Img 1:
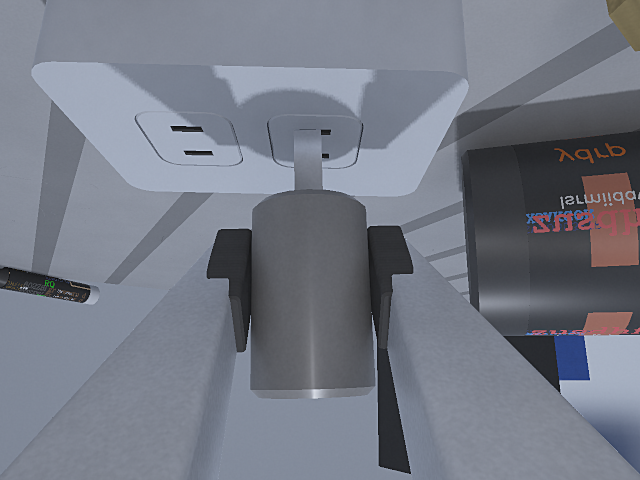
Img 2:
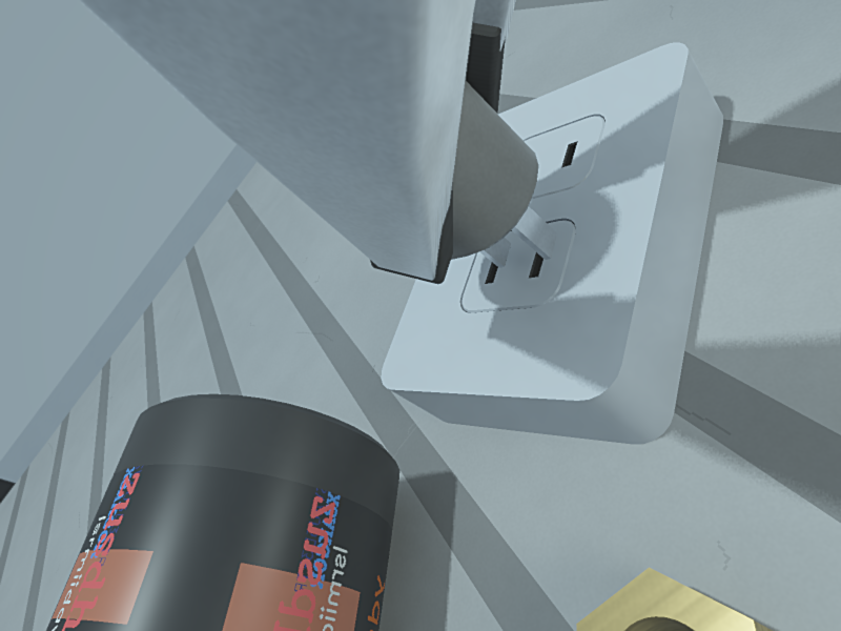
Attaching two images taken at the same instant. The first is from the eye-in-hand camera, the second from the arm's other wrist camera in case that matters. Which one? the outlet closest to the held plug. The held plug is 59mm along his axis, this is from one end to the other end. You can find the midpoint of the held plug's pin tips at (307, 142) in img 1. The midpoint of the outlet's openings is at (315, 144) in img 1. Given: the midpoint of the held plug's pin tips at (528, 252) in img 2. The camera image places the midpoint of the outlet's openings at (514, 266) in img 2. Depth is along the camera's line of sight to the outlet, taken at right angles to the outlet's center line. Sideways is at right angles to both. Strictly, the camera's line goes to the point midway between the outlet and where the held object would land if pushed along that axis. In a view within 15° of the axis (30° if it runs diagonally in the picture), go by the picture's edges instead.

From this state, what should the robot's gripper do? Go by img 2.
Swing the held plug's rear end 2.9° toward the top of the picture, pivoting on its tip. Shift the held plug 4 mm toward the bottom of the picture and 3 mm to the far side. Then guide it straight in.
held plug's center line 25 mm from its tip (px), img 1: (309, 241)
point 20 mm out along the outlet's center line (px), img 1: (313, 218)
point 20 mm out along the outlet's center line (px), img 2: (459, 215)
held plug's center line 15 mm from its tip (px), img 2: (485, 215)
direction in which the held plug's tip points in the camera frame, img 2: [0.70, 0.44, 0.56]
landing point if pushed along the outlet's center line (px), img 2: (533, 257)
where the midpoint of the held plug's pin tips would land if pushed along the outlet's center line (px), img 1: (307, 135)
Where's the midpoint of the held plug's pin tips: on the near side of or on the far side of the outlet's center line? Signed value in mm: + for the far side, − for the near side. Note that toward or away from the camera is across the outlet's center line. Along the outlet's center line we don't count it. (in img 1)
-5
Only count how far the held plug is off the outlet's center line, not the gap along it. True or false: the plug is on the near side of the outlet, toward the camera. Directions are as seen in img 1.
True
